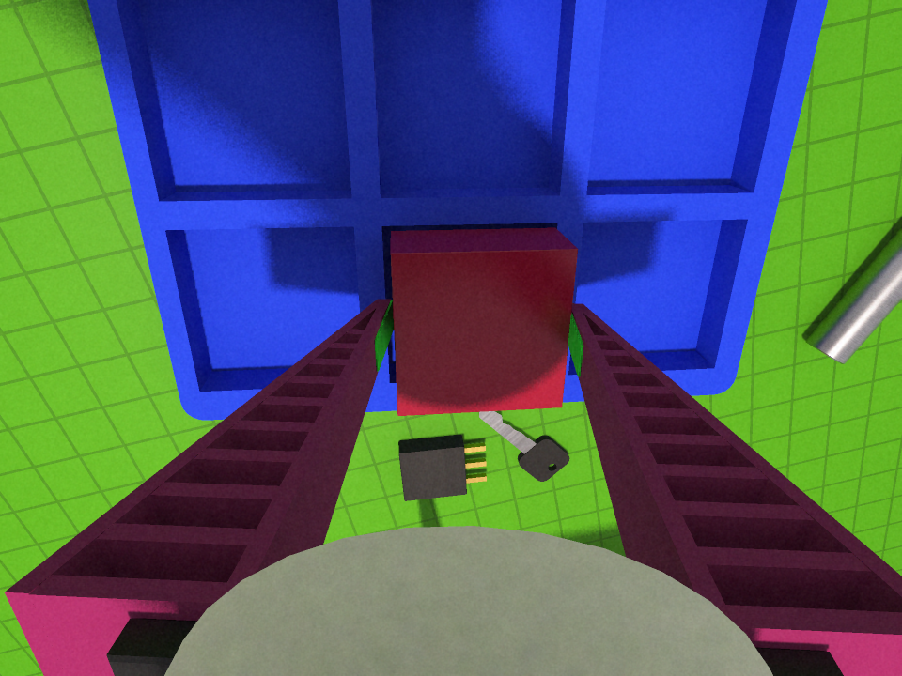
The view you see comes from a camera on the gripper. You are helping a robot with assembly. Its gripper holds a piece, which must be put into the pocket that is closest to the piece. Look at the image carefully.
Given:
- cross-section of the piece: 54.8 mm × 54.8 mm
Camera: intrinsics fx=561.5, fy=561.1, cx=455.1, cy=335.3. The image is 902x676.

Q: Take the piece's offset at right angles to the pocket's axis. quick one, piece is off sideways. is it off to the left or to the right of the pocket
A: to the right
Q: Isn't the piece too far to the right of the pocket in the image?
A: Yes
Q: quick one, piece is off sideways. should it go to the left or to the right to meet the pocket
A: to the left
